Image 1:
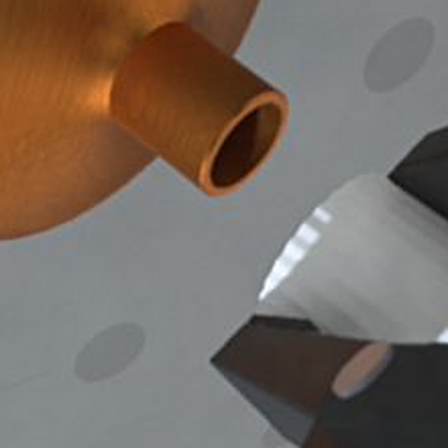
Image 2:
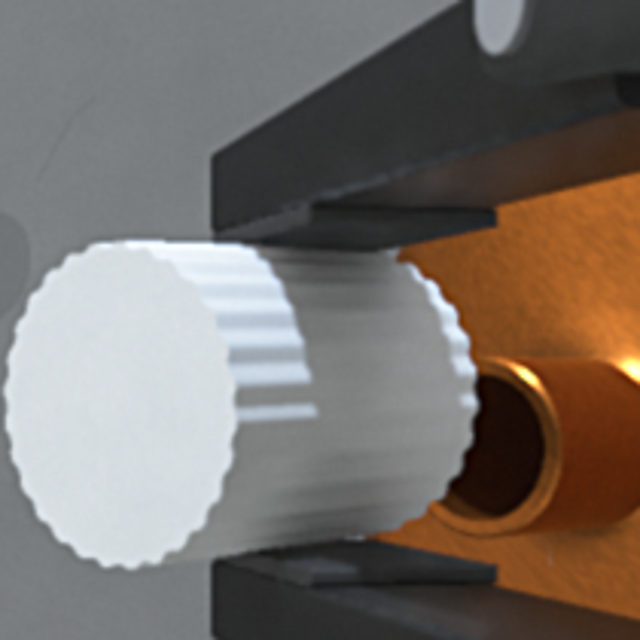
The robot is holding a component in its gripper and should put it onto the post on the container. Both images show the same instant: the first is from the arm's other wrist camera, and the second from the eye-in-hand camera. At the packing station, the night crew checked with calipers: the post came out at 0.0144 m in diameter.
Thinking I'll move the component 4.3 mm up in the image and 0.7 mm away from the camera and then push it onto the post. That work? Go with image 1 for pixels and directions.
Yes. It's already straight, so go ahead.
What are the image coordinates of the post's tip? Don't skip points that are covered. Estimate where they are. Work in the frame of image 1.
(246, 146)
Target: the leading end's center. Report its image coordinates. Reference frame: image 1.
(321, 253)
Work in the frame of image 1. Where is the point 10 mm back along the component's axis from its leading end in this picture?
(394, 307)
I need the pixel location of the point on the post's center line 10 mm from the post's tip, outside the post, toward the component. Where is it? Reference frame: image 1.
(311, 196)
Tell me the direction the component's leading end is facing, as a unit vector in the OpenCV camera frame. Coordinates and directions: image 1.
[-0.71, -0.58, 0.41]
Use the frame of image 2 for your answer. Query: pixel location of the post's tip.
(478, 447)
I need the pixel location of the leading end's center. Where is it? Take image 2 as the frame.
(353, 392)
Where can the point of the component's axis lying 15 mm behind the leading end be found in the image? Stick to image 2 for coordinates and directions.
(215, 399)
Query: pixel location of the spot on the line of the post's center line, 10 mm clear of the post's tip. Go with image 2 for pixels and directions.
(401, 449)
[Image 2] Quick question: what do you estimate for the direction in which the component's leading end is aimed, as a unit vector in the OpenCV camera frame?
[0.76, -0.03, 0.64]
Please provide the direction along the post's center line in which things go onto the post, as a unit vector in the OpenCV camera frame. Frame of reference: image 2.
[0.77, 0.00, 0.64]
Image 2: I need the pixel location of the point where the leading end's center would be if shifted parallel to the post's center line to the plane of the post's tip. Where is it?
(474, 392)
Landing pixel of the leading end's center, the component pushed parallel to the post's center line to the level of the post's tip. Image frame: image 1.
(221, 174)
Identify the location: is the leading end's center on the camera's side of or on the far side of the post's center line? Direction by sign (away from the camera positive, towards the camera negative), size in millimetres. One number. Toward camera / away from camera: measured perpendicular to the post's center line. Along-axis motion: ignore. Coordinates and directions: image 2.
0.3
